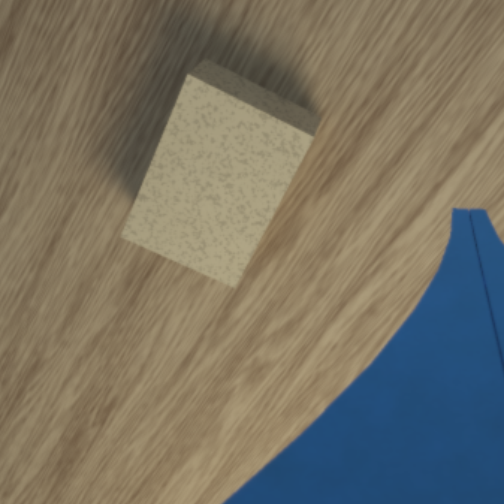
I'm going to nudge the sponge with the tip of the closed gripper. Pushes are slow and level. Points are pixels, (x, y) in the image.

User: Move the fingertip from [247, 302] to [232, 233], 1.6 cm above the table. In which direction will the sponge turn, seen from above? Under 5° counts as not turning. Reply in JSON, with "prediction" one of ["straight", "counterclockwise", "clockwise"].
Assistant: {"prediction": "straight"}
